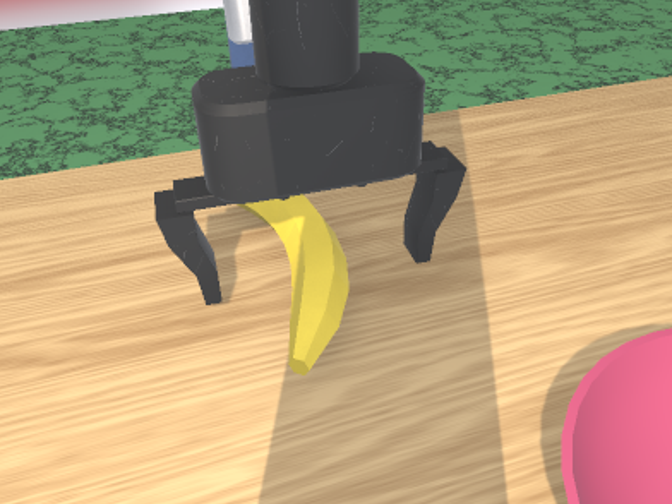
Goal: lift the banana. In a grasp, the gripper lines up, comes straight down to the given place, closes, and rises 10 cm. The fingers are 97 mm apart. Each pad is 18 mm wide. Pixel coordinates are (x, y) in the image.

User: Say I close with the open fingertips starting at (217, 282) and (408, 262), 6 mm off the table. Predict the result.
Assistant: It's held firmly, and lifts cleanly.
